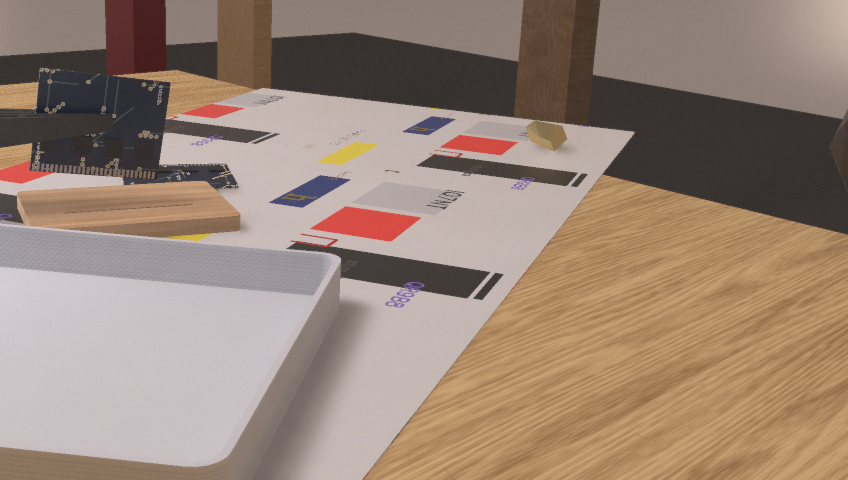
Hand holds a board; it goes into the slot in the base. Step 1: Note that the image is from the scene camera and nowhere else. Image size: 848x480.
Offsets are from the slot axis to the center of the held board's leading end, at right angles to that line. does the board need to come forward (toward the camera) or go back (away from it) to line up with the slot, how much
forward, 15 mm

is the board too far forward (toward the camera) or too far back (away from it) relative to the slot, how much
too far back, 15 mm

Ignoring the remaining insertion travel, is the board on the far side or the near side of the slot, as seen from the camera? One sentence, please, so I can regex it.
It is on the far side.

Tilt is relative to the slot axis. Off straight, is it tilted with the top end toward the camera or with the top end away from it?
Top toward

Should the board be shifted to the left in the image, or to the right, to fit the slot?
It should be shifted to the right.

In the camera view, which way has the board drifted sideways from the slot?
To the left

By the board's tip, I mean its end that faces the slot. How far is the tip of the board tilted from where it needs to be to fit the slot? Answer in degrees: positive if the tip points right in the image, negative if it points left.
-8.2°

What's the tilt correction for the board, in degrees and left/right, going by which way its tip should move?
8.2° right
